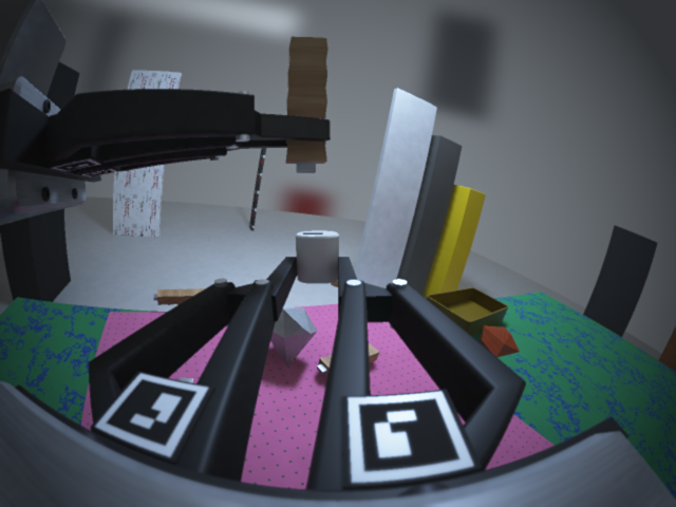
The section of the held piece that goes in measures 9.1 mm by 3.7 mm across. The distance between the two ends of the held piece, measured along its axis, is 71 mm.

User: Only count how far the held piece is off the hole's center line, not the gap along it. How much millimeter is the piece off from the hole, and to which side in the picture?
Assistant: 3.0 mm to the left

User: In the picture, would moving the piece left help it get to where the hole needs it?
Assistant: No

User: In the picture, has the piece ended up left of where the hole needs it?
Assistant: Yes
